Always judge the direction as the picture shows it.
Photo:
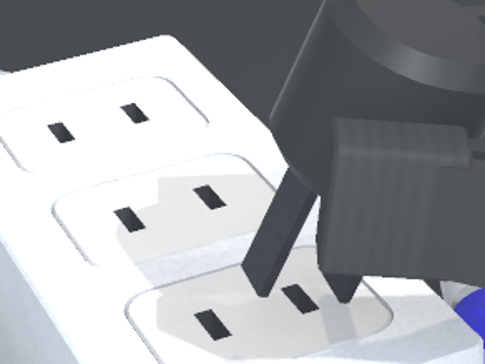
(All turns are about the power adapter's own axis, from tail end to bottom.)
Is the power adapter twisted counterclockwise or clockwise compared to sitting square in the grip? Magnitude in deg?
Counterclockwise, 22.0 degrees
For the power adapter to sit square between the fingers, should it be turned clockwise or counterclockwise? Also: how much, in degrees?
Clockwise, 22.0 degrees
